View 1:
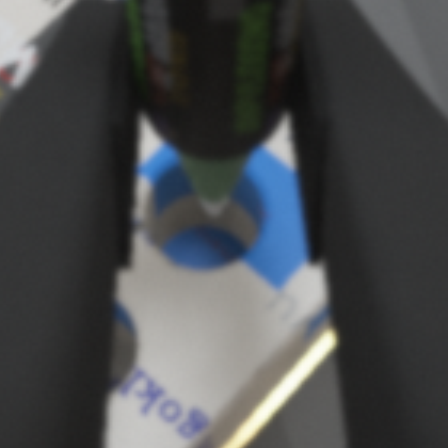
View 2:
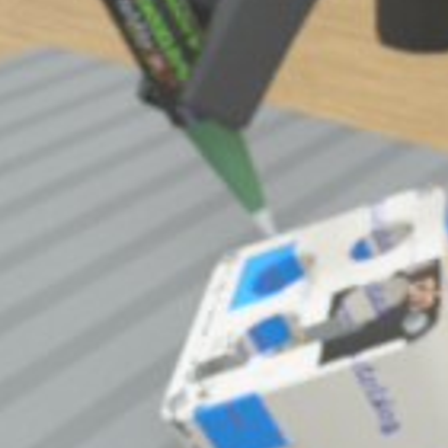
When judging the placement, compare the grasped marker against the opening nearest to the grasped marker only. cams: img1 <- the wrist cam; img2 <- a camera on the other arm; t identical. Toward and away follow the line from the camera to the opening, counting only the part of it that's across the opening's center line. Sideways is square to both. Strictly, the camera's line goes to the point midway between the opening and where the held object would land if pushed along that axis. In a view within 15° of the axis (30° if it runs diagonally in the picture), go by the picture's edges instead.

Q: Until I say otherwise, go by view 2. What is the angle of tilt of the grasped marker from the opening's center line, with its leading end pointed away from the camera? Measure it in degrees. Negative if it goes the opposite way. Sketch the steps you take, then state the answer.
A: If it were straight, the grasped marker would be seen about 67° from end-on
It's seen about 67° from end-on
Its tail end leans 67 - 67 = 0°
Final answer: 0

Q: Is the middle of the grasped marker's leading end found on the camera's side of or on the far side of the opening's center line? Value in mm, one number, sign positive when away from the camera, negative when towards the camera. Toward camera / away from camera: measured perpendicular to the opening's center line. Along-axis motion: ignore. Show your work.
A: View 2: leading end at (274, 239), opening at (282, 272)
View 1: leading end at (214, 210), opening at (204, 210)
Let g be the gap along the axis, d the offset away from view 2's camera, and s the offset to the right in view 2
s ≈ 2.4 mm
In view 2 it looks 9.0 mm out along the axis: 0.91 g + 0.42 d = 9.0
In view 1 it looks 1.5 mm across the axis (right is positive): 0.93 d - 0.37 s = 1.5
Solving: g = 8.7 mm, d = 2.6 mm
Final answer: 2.6

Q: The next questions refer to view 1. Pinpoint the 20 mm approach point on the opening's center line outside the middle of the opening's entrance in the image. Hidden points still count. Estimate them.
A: (203, 163)

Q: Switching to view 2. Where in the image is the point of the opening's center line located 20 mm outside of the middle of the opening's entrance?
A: (249, 213)

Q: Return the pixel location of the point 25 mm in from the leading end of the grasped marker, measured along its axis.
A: (232, 163)

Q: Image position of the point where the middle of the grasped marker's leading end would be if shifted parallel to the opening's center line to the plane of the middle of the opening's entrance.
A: (288, 264)

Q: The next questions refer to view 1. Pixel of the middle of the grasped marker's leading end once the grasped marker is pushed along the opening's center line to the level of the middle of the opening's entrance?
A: (213, 229)
